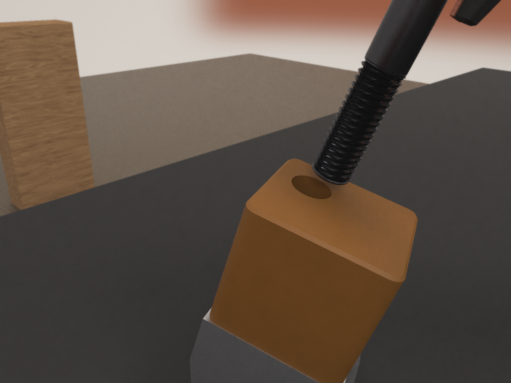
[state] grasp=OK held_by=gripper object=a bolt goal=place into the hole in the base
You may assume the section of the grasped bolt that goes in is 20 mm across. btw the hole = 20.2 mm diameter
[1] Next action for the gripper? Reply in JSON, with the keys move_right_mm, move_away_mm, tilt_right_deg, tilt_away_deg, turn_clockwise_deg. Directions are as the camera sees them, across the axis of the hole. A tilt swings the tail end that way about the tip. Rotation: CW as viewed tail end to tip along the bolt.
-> {"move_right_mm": -5.7, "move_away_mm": -7.3, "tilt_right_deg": -4, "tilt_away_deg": 0, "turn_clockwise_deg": 0}
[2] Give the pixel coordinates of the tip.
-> [329, 174]
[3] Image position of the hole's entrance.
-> [311, 186]
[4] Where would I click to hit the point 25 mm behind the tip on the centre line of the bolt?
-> [352, 129]
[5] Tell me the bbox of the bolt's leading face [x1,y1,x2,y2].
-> [312, 163, 346, 185]
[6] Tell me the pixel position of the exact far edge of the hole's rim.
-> [315, 178]
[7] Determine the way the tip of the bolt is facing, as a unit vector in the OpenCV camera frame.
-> [-0.34, 0.79, 0.51]
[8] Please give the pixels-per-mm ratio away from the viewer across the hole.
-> 1.0
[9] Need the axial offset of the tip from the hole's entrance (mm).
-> 6.4
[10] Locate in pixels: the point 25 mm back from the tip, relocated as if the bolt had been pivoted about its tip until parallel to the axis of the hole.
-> [349, 128]
